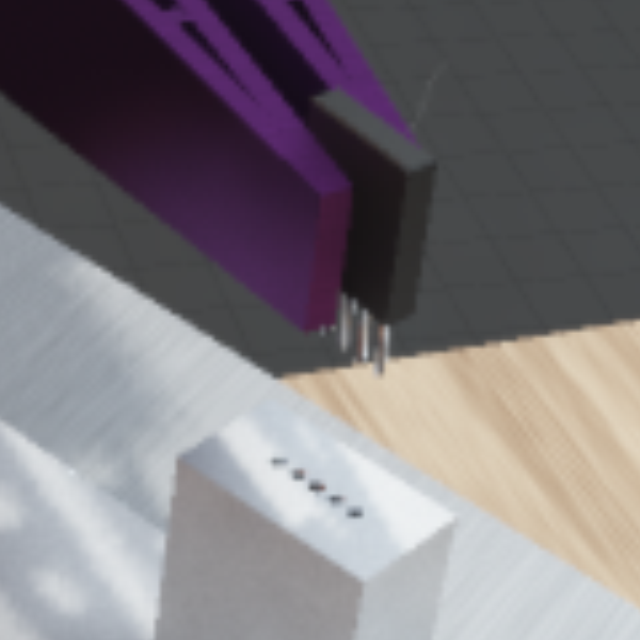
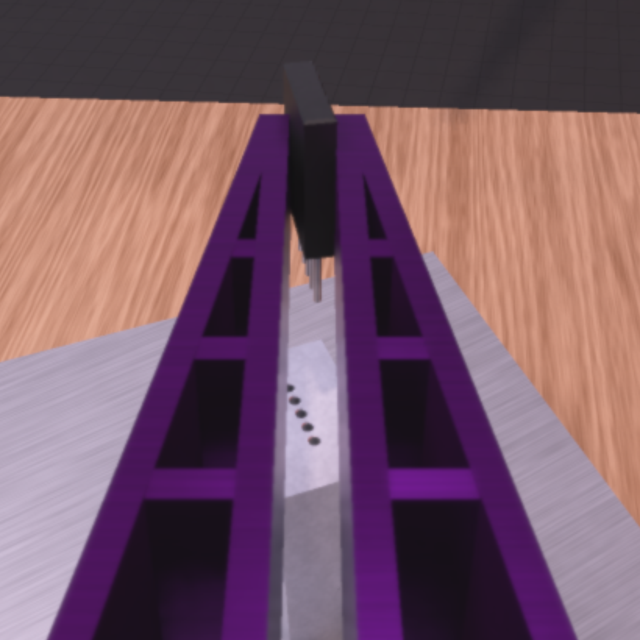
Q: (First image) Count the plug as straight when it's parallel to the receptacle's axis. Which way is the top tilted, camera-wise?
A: Toward the camera.
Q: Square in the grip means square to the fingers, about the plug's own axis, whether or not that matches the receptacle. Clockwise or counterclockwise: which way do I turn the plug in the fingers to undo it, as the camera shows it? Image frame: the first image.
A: clockwise
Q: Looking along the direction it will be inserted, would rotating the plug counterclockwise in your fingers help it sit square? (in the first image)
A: No
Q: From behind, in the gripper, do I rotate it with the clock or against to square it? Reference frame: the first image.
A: with
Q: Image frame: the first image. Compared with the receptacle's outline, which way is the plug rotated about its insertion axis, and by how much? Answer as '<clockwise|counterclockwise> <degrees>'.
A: clockwise 9
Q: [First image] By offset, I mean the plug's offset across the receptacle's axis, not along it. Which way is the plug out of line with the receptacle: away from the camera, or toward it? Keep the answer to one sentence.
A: It is out of line toward the camera.
